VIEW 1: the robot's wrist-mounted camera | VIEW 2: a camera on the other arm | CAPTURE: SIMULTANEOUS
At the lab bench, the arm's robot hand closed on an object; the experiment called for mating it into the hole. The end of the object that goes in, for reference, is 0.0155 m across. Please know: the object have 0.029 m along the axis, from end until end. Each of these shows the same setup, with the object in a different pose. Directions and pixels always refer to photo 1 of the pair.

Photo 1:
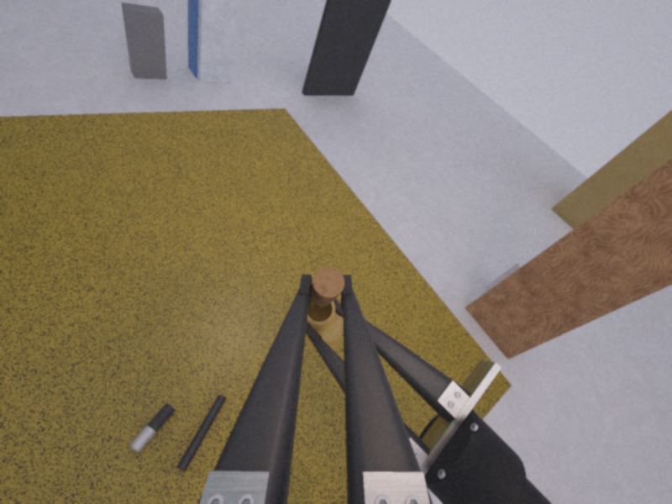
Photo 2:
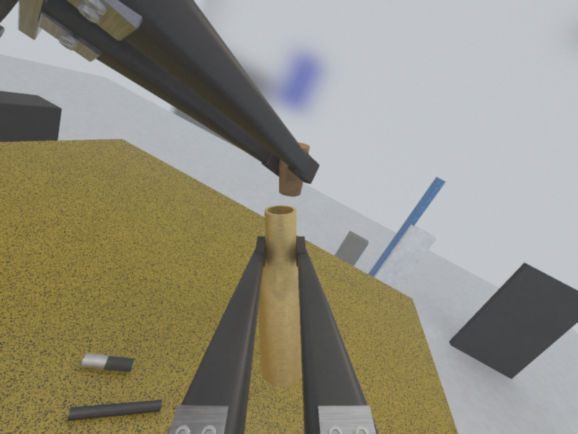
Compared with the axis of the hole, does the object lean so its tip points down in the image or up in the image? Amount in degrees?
0 degrees
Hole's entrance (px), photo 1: (319, 308)

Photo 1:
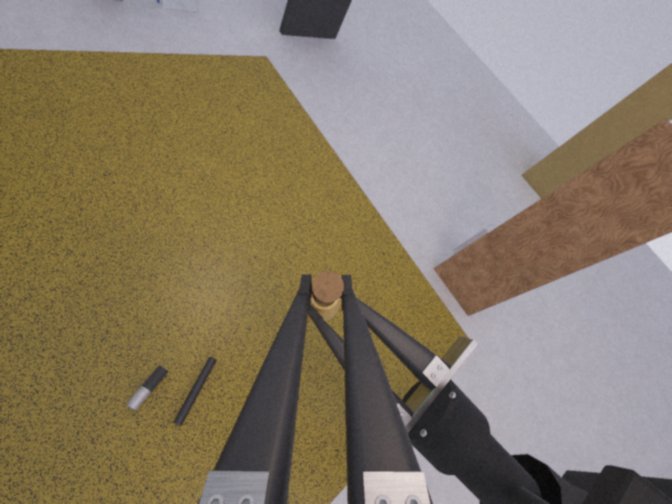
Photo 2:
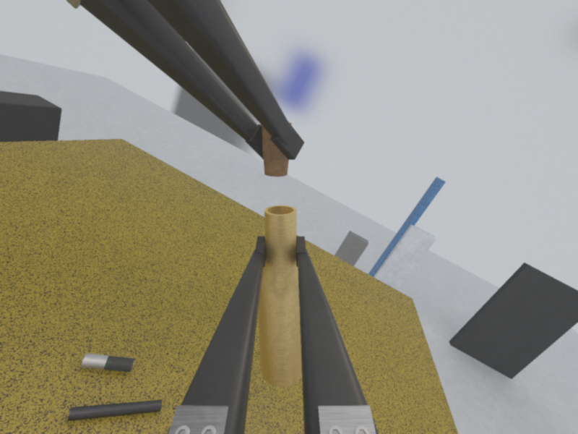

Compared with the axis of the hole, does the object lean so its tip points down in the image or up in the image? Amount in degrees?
0 degrees
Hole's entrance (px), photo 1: (324, 294)

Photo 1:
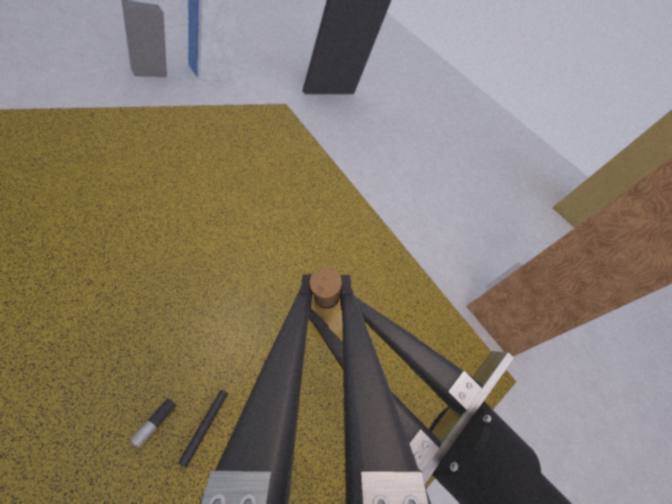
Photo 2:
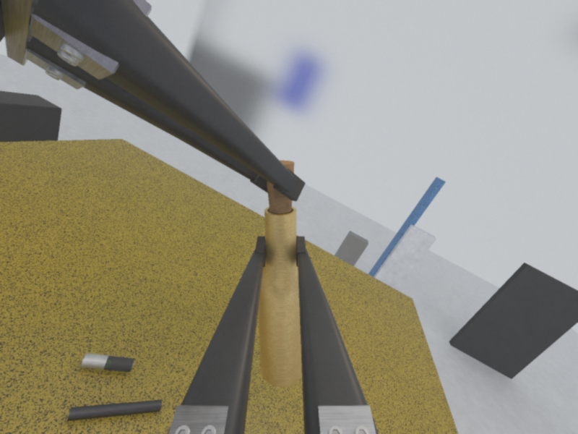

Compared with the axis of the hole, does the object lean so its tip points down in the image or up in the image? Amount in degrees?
0 degrees
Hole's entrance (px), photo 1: (326, 295)

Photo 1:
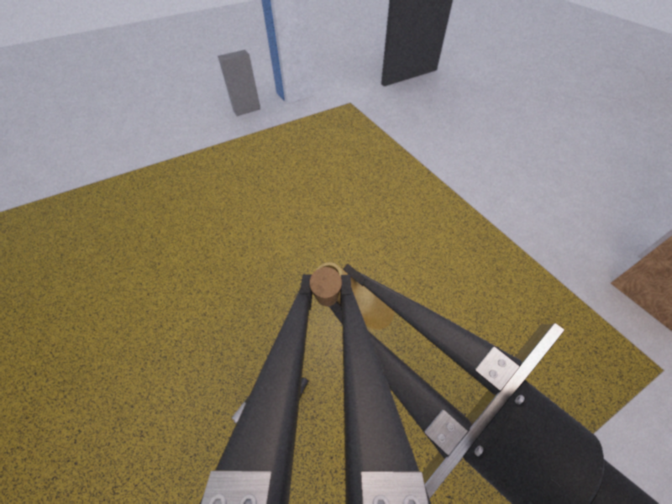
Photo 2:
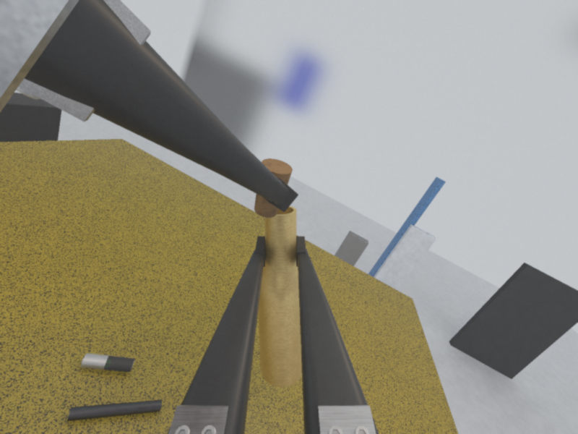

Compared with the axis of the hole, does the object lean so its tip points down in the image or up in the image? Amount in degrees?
Down, 1 degree
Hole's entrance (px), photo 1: (327, 277)

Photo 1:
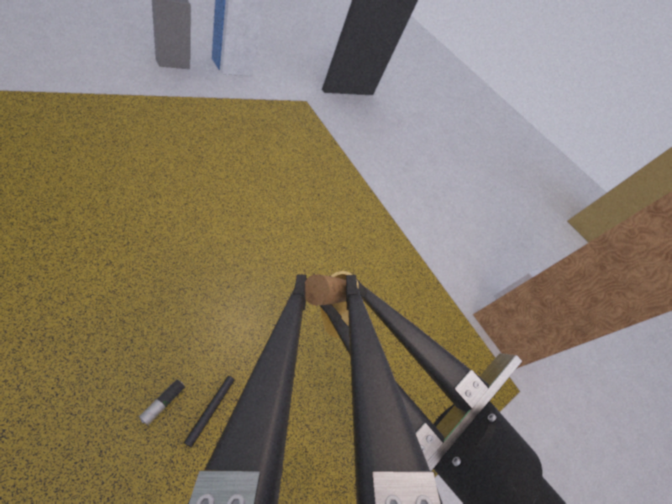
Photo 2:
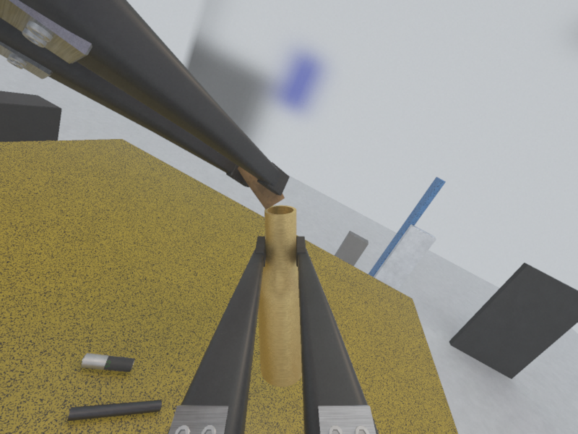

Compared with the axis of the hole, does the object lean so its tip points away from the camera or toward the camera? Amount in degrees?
Away, 16 degrees
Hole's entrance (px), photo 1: (342, 286)
